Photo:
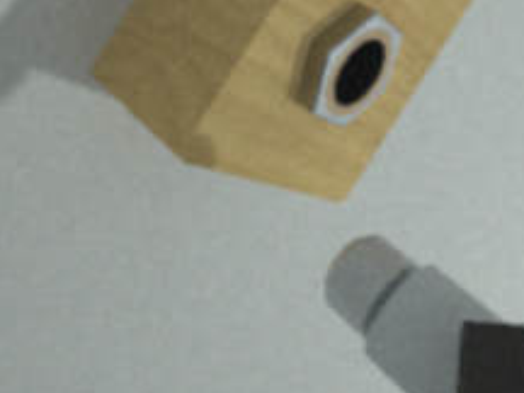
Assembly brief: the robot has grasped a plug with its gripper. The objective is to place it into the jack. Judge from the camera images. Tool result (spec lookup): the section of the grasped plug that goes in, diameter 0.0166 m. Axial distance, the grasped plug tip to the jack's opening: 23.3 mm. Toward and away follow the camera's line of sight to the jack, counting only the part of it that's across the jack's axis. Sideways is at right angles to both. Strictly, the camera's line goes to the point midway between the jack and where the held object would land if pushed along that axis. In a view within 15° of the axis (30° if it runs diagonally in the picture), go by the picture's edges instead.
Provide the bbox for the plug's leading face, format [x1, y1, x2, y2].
[325, 237, 366, 287]
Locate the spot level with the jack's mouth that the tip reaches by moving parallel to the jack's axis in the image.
x=267, y=193
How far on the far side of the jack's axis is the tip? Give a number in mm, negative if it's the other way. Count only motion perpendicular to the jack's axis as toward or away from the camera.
-2
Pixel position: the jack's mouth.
x=360, y=73
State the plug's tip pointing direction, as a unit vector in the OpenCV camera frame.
[-0.68, -0.44, 0.59]
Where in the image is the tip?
x=346, y=262
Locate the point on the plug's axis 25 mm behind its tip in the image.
x=451, y=353
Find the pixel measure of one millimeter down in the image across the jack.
4.5
